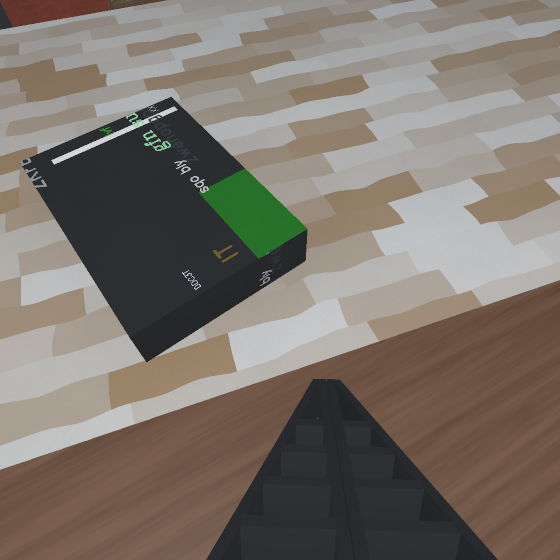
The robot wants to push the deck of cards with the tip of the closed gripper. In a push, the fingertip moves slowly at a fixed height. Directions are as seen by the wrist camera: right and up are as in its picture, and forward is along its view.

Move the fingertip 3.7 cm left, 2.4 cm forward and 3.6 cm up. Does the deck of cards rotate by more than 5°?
No
